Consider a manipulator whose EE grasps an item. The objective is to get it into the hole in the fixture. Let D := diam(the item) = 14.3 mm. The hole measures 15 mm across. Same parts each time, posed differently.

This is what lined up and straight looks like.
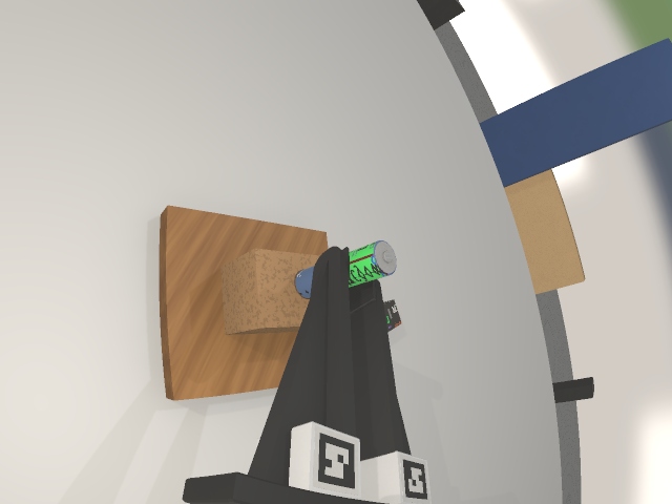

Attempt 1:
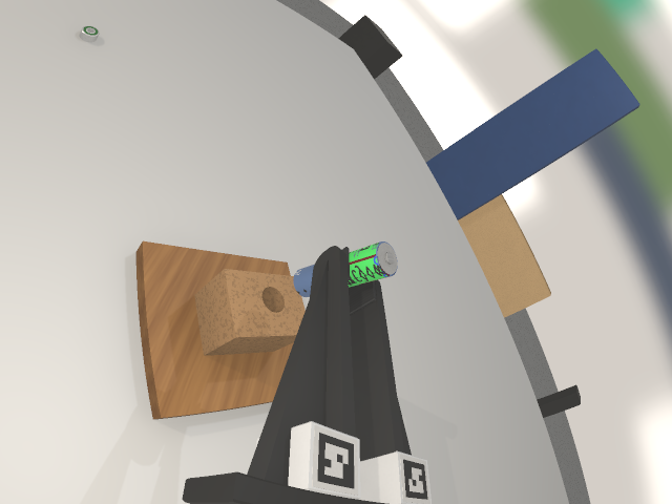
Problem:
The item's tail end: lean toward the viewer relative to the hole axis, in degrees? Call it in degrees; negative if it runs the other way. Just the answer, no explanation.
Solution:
7.6

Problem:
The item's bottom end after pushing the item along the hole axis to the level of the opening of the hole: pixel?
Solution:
(272, 302)

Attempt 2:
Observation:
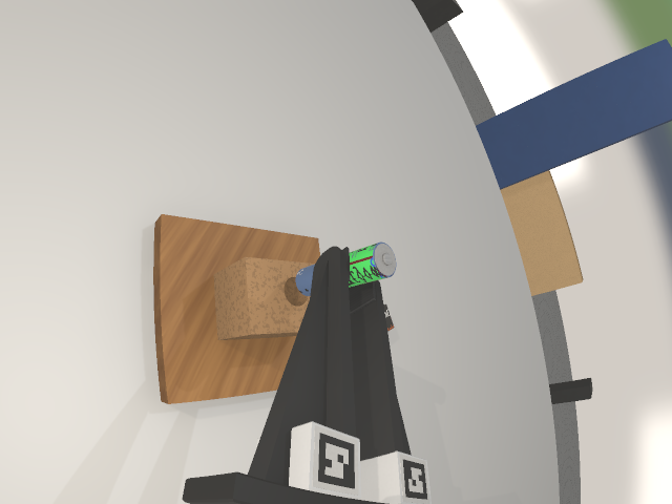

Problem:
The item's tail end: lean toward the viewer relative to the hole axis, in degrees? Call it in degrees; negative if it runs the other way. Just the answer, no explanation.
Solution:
1.6

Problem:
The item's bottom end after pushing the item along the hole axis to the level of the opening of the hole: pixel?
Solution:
(298, 285)

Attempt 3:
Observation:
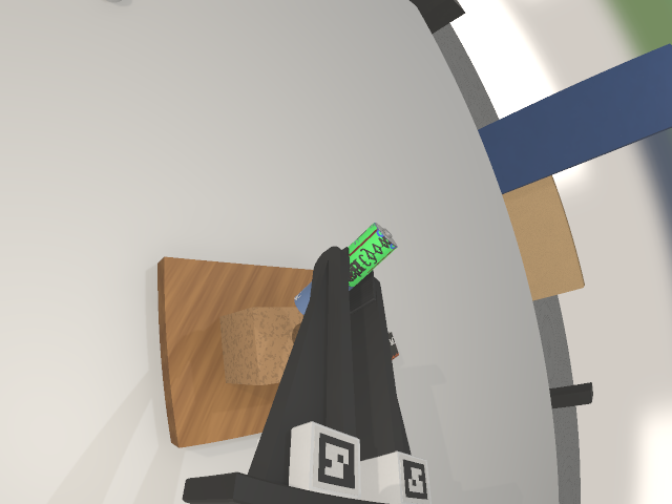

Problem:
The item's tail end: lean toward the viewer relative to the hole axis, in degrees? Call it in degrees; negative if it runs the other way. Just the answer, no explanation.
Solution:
-20.8

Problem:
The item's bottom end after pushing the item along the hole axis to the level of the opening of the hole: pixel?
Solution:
(287, 313)

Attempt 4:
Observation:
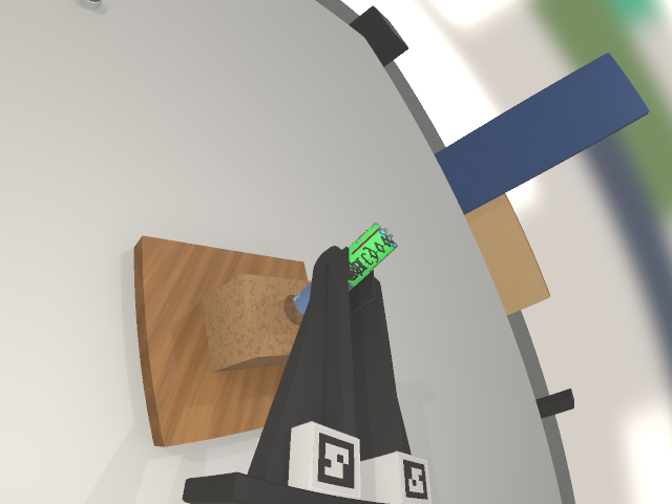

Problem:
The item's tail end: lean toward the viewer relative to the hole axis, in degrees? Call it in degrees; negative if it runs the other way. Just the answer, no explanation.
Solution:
-22.3

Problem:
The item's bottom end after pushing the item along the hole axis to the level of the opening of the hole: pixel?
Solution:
(295, 313)

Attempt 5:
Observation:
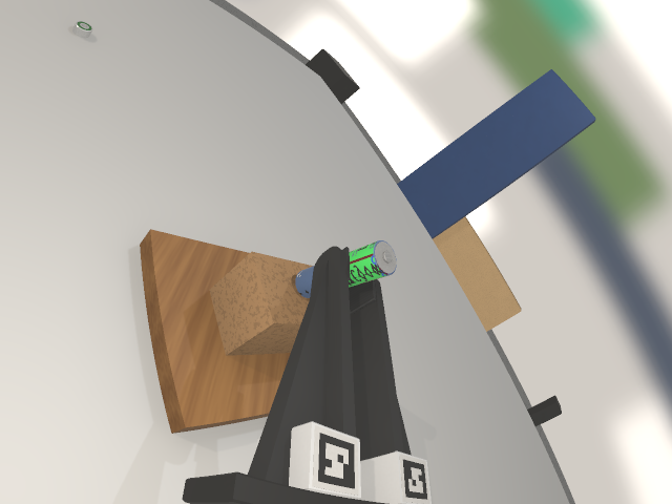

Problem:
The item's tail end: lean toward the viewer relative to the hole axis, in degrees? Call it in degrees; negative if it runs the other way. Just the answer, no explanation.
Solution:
19.1

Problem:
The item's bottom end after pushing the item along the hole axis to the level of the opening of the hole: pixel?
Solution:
(302, 287)

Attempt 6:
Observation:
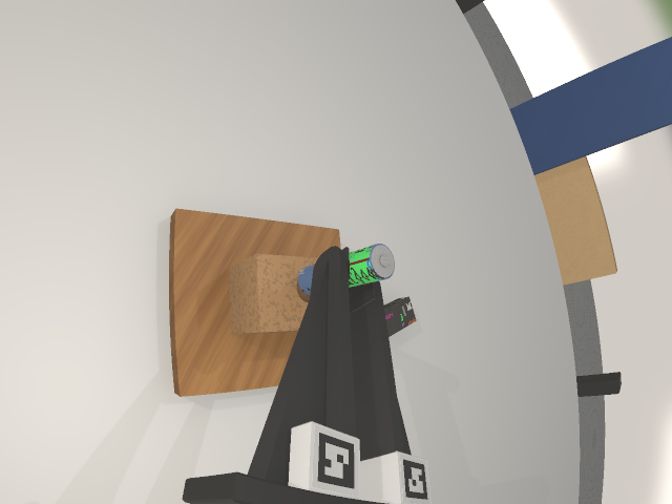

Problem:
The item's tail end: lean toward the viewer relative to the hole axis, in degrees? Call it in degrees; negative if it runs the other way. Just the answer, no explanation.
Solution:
-0.8

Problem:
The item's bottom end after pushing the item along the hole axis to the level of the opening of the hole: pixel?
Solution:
(309, 280)

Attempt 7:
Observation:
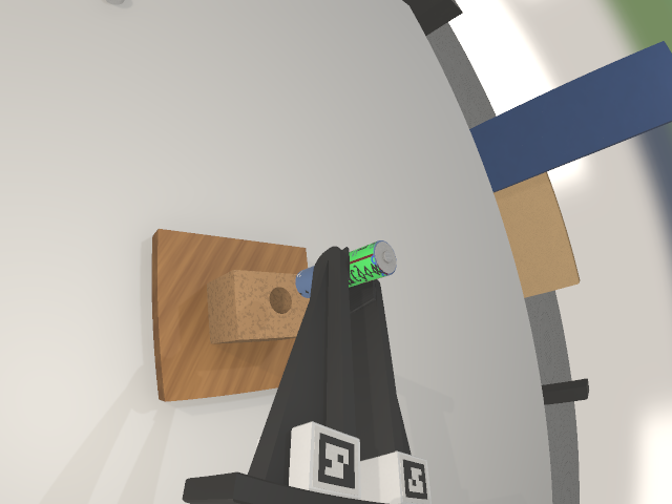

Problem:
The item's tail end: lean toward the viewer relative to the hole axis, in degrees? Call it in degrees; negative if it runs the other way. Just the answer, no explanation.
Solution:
0.0

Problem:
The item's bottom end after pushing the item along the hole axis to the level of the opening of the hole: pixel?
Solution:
(276, 294)
